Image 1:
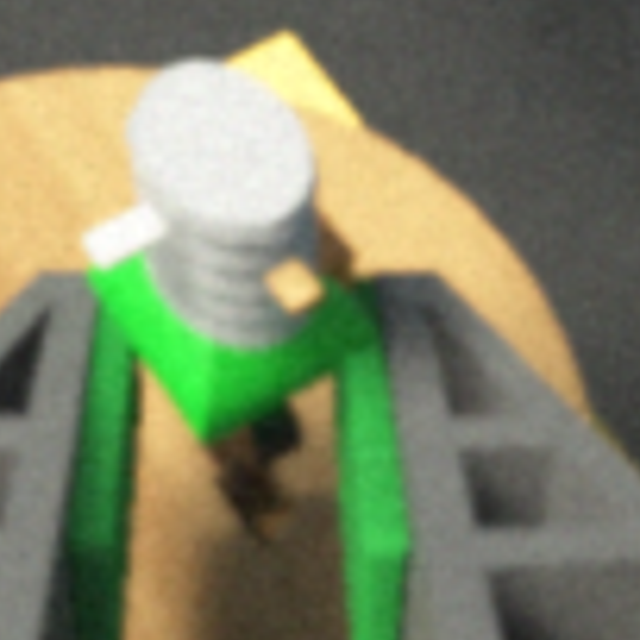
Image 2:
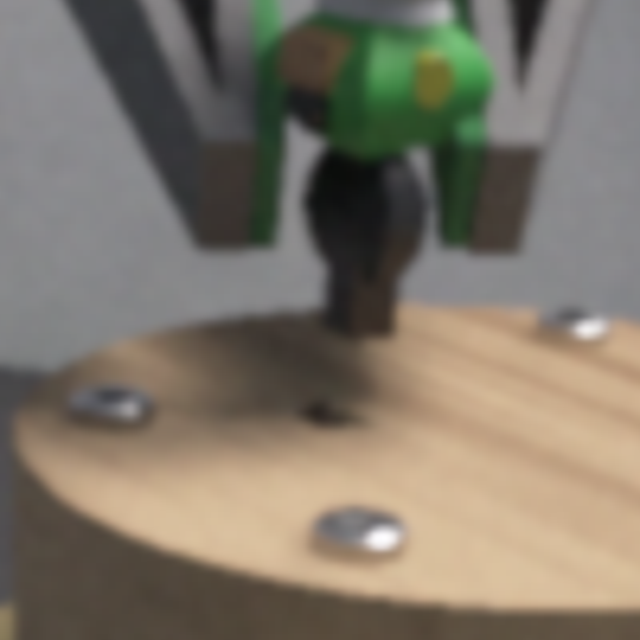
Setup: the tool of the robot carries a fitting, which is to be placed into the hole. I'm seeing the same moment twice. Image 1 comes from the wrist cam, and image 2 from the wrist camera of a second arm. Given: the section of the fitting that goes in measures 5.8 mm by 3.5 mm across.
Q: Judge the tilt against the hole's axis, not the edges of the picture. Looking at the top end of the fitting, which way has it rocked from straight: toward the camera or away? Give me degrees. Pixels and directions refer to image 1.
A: Away from the camera, 2°
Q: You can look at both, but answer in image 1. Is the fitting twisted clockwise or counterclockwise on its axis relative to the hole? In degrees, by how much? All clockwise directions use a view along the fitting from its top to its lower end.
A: Counterclockwise, 1°
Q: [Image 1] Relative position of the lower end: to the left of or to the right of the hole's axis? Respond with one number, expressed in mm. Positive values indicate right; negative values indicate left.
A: -1.7
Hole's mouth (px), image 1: (261, 500)
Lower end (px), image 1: (237, 454)
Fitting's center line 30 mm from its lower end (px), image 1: (225, 211)
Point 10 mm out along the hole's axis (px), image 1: (262, 444)
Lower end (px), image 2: (353, 332)
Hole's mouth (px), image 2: (326, 416)
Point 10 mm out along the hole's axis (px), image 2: (333, 293)
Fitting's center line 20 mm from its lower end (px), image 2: (375, 74)
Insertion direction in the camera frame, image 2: [0.00, 0.92, 0.39]
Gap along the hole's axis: 7.1 mm
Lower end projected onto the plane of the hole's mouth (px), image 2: (348, 419)
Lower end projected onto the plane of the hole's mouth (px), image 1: (237, 493)
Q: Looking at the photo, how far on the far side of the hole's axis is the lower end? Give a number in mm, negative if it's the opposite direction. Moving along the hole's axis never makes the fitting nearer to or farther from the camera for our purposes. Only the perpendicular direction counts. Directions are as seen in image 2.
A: -0.3
